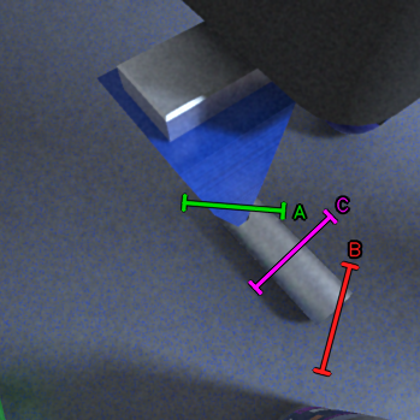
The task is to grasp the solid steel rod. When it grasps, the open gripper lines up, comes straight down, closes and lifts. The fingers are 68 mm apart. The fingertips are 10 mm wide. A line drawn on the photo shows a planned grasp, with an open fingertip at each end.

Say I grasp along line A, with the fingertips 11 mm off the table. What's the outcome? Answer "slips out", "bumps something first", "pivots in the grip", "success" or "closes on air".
slips out
